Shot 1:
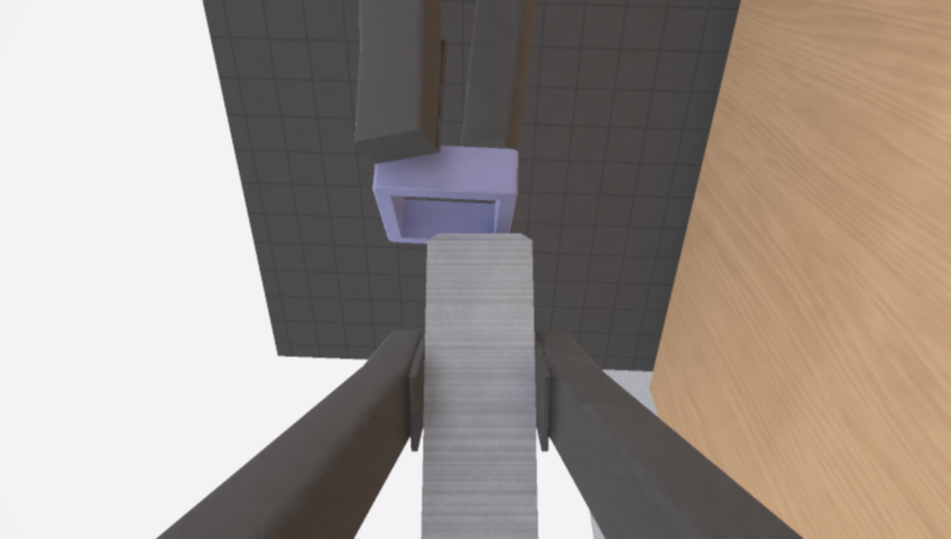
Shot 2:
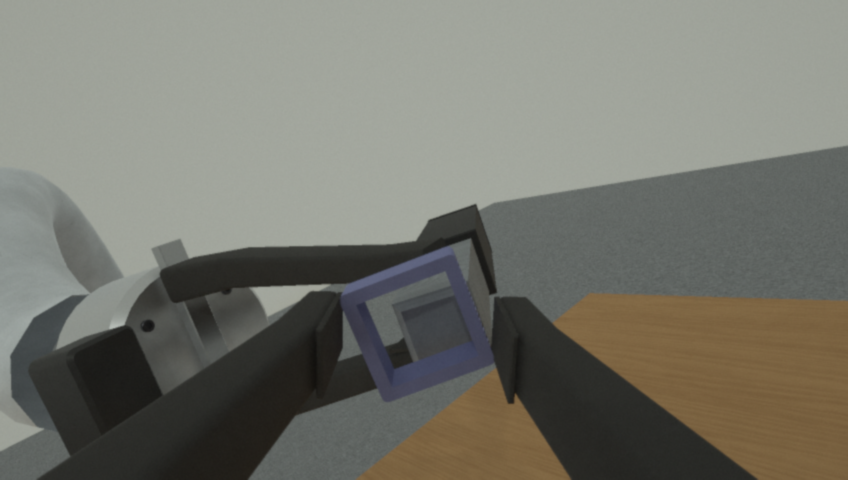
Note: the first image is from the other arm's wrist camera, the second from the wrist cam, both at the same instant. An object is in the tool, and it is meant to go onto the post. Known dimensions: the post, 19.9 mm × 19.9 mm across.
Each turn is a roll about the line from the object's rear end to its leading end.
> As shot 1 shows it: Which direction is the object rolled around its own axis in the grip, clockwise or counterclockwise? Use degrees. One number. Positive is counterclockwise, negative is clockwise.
-23.2
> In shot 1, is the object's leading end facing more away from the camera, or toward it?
Toward
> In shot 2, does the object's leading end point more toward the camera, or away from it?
Away
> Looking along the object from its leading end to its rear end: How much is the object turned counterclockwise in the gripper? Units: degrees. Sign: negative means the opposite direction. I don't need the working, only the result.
-23.2
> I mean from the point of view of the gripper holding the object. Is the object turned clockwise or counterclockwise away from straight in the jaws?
Counterclockwise
